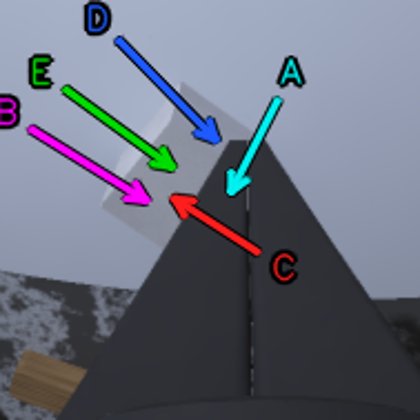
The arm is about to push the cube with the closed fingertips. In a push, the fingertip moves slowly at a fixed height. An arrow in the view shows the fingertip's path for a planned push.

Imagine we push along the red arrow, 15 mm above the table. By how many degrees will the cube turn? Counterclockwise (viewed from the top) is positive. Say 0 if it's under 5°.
-38
